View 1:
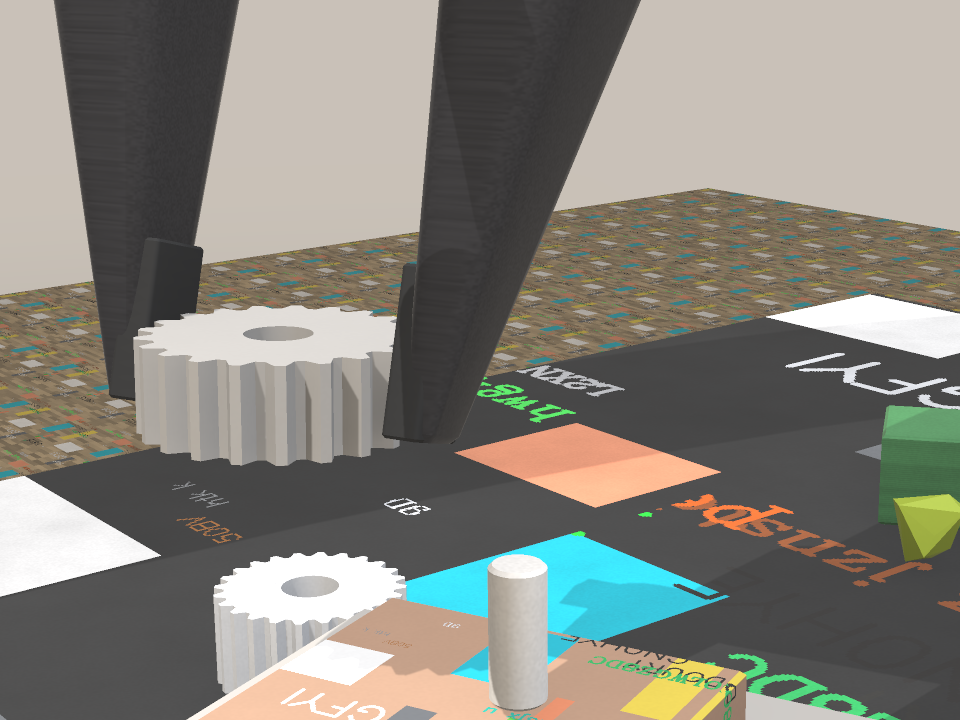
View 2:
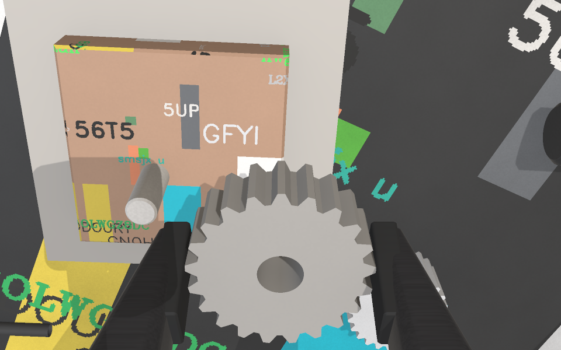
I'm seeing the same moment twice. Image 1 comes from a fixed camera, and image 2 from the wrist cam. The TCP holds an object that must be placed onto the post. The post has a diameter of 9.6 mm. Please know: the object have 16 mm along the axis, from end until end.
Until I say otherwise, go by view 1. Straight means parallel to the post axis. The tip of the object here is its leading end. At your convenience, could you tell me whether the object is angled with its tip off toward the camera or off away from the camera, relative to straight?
Toward
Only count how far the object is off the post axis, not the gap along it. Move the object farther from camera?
No
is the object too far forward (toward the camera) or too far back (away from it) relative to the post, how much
too far back, 17 mm
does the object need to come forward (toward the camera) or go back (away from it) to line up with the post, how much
forward, 17 mm
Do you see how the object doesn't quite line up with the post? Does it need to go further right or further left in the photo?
It needs to go further right.
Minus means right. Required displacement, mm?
-38 mm
